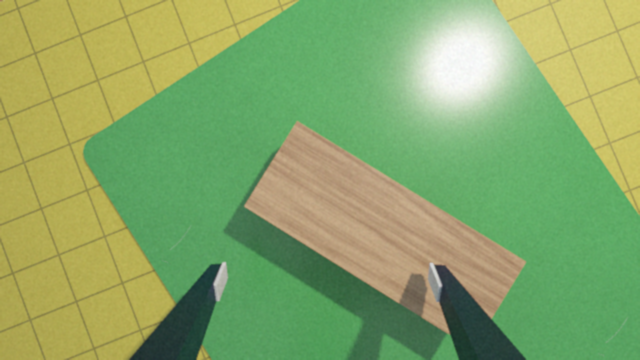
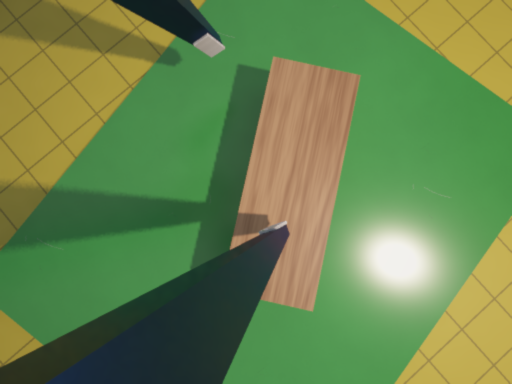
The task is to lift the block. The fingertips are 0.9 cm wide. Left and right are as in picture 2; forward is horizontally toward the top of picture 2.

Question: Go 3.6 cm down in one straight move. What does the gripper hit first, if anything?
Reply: The block
